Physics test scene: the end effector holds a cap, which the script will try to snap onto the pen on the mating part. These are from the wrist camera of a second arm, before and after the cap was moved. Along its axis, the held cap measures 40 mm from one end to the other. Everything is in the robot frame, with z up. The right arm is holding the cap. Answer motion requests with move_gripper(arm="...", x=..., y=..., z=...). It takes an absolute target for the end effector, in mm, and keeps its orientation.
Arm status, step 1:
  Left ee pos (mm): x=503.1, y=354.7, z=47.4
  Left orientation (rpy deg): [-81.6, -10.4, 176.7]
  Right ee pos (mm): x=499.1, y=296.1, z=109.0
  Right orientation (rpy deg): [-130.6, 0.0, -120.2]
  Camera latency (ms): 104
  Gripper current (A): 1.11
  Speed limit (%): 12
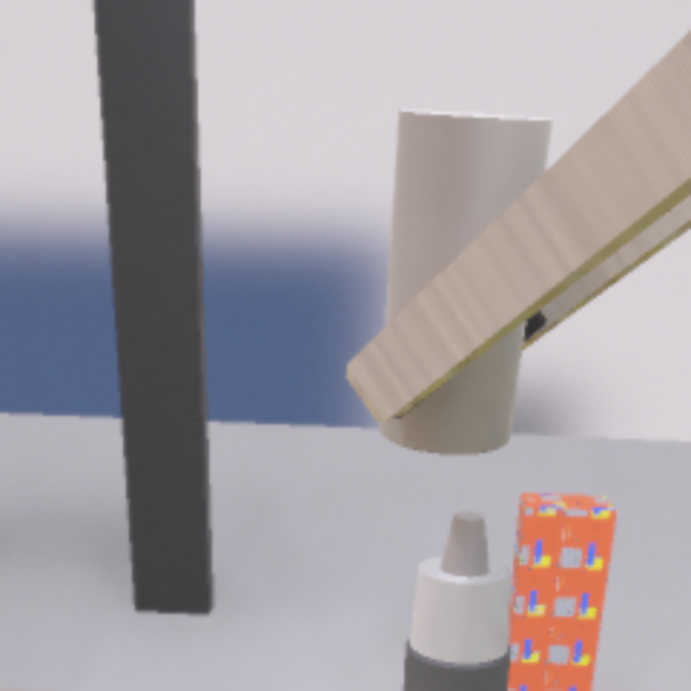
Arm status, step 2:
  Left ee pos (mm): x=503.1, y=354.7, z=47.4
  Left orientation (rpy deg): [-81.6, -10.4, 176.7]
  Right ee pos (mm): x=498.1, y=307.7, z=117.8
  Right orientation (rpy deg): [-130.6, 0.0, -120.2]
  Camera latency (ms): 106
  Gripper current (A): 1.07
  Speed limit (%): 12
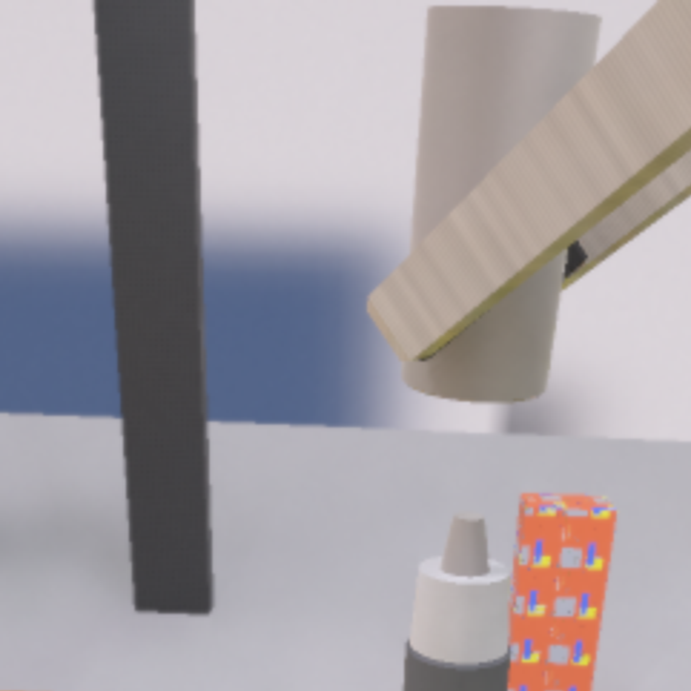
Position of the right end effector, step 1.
x=499.1, y=296.1, z=109.0

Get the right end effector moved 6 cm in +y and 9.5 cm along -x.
move_gripper(arm="right", x=403.1, y=367.7, z=117.8)

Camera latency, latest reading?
106 ms
